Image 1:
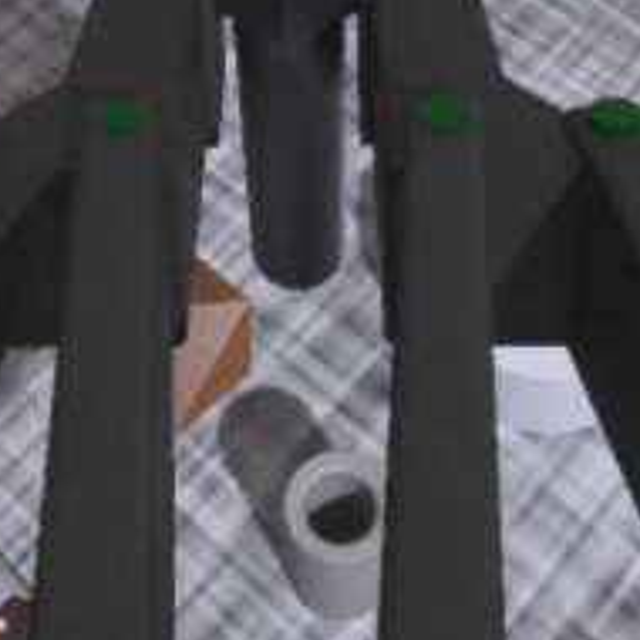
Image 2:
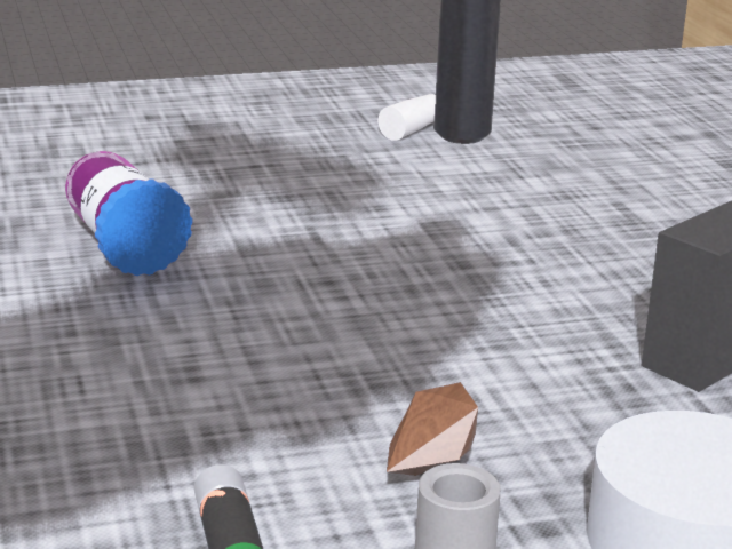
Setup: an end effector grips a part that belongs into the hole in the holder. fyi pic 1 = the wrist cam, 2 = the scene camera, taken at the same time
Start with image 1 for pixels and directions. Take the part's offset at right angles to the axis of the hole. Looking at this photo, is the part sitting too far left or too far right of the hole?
It's sitting too far left.
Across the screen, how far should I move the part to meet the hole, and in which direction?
5.6 mm to the right
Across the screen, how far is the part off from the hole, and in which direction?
5.6 mm to the left
